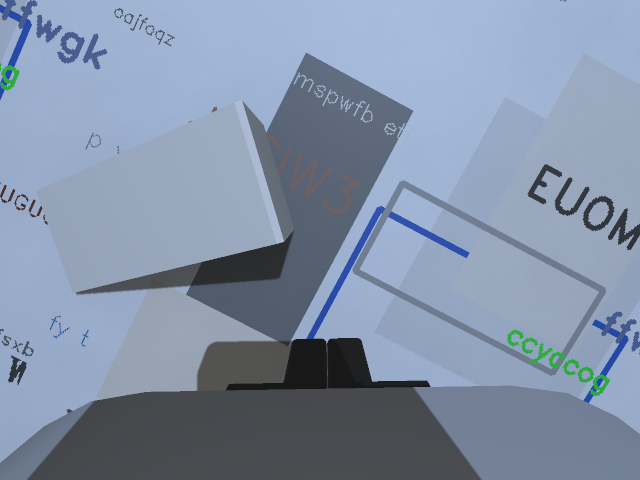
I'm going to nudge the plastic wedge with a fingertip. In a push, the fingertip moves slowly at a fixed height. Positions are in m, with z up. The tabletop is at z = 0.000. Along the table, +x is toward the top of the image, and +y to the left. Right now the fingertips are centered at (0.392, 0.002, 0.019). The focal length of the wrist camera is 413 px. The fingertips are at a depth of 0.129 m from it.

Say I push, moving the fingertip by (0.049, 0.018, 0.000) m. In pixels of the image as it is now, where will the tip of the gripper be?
(268, 208)

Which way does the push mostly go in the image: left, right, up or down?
up

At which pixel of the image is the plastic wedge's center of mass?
(187, 201)

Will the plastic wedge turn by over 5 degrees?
Yes.

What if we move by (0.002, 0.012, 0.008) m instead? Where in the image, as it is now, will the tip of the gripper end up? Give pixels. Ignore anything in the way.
(286, 368)

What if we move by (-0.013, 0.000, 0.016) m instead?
(327, 434)
